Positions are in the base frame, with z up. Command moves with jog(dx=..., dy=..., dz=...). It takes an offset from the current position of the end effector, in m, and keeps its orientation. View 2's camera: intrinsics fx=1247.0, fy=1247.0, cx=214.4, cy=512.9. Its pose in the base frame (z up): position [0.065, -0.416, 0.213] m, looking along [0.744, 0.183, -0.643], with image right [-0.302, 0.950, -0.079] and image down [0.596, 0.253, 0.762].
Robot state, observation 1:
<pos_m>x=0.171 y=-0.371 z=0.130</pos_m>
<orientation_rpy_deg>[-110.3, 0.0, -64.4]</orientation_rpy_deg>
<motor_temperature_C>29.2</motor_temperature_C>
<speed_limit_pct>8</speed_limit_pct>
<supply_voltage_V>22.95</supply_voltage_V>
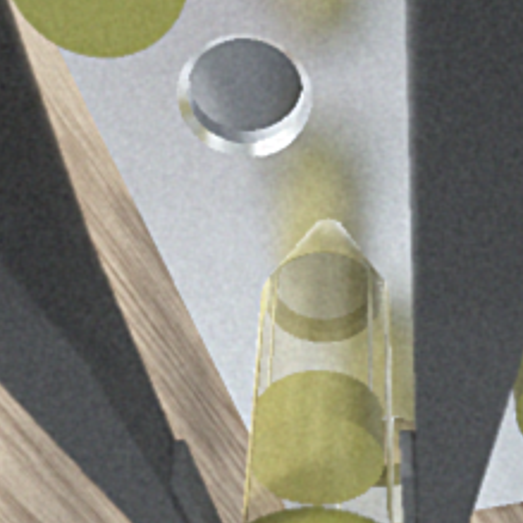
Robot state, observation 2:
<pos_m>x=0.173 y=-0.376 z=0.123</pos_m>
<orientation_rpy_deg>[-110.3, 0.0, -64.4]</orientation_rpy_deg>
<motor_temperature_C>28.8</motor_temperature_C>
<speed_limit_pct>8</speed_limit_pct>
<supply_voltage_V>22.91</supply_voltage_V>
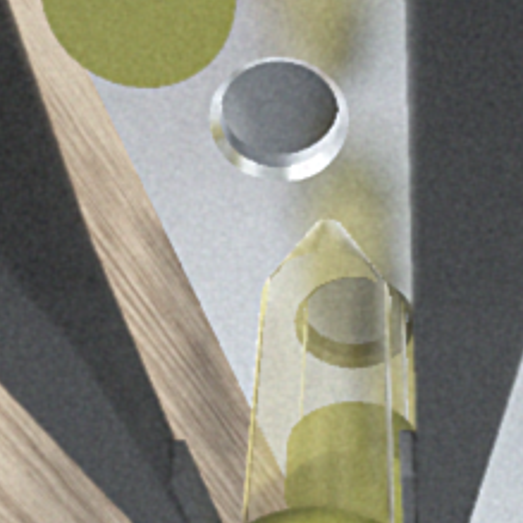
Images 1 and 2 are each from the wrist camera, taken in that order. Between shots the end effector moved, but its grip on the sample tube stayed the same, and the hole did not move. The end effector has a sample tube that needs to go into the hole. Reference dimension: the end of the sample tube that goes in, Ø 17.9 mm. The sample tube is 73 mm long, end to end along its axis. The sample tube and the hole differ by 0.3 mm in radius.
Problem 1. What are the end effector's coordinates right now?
x=0.173 y=-0.376 z=0.123
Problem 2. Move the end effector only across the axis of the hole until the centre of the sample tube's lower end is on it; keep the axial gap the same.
jog(dx=-0.003, dy=-0.010, dz=0.000)
